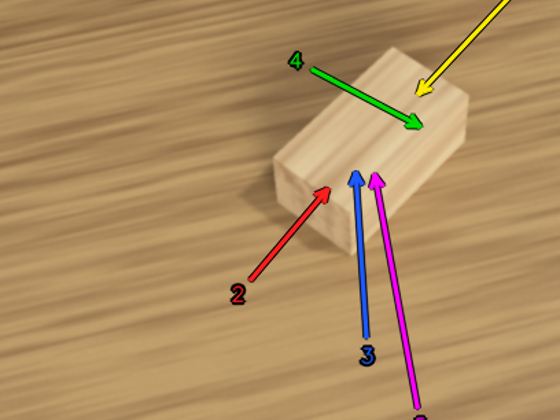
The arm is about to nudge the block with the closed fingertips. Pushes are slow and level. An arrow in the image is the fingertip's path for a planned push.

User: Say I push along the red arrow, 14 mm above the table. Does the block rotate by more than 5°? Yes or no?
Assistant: No
